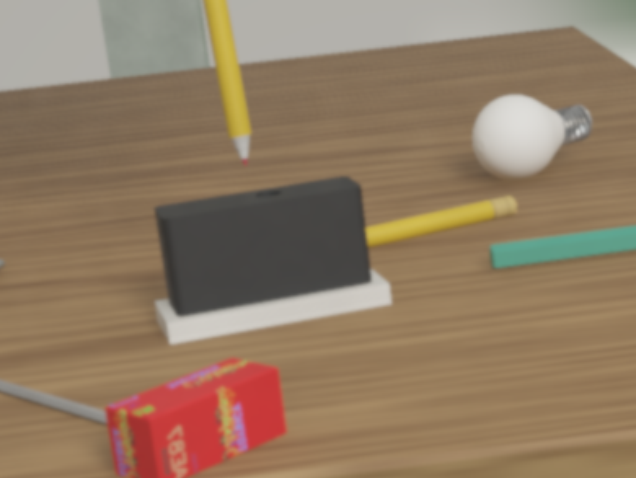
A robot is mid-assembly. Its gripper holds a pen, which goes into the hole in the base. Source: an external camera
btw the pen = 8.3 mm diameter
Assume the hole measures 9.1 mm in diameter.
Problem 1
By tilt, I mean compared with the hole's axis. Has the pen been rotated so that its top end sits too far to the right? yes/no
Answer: no

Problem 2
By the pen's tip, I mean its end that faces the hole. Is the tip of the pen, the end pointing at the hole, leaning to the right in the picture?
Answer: Yes

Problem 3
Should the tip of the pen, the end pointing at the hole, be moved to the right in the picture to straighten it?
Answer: No

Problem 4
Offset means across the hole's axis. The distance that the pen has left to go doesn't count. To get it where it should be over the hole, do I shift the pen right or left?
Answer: right

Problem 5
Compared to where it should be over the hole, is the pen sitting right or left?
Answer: left

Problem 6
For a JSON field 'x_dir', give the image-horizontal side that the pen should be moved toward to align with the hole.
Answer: right

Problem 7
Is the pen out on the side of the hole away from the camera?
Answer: Yes
